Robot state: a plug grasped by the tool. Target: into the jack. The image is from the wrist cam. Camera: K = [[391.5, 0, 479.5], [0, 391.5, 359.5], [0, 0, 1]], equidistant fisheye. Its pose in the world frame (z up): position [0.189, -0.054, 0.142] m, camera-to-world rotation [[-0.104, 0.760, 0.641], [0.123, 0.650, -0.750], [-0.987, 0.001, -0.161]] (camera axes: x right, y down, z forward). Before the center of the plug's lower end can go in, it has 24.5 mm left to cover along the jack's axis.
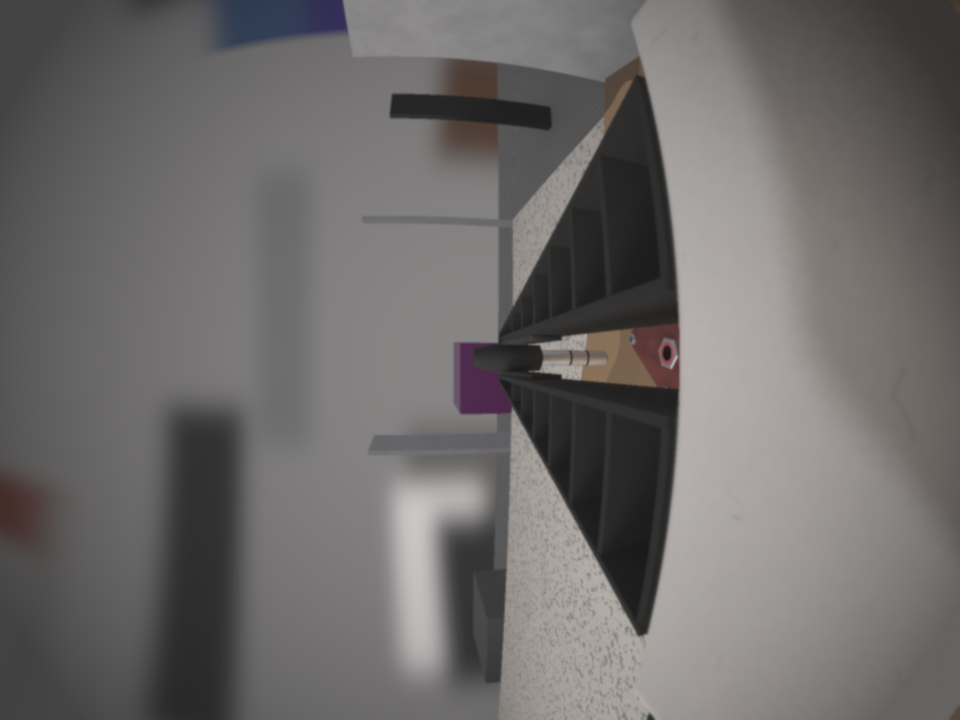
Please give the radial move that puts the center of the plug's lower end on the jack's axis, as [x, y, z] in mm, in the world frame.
[-8.9, 7.4, 0.0]

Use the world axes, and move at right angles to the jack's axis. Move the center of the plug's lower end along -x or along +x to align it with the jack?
-x

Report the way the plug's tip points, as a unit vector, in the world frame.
[-0.02, 0.03, -1.00]

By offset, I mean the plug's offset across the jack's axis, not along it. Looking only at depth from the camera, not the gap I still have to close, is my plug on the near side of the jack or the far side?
It's on the far side.

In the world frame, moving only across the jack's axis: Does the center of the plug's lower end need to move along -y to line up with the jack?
No

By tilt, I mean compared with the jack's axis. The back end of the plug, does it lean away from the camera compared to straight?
Yes

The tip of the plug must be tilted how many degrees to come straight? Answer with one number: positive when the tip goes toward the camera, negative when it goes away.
-2°

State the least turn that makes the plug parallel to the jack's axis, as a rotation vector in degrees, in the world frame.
[-1, -1, 0]

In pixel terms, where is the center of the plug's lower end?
(605,357)

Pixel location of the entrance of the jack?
(667,353)

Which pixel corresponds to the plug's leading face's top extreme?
(605,352)

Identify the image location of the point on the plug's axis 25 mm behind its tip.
(550,357)

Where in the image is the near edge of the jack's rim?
(671,353)

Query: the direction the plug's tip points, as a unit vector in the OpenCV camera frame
[0.99, 0.00, 0.13]

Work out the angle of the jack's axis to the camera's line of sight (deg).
53

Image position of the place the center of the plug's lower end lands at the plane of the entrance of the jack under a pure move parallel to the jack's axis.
(652,357)

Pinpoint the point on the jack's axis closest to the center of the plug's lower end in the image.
(618,352)

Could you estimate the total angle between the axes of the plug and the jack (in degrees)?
2
